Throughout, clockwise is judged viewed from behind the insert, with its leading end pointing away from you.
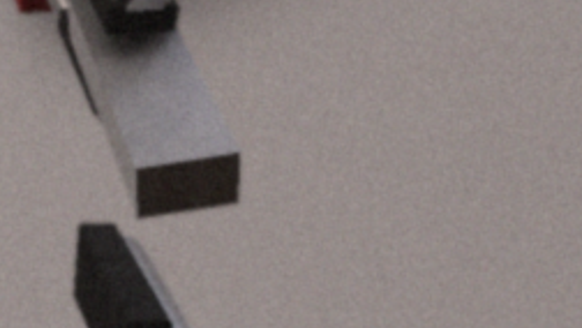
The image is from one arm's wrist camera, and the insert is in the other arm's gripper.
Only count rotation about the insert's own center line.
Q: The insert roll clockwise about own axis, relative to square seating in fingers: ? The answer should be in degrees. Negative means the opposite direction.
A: 10
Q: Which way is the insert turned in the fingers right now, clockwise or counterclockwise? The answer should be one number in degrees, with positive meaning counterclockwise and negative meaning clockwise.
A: -10
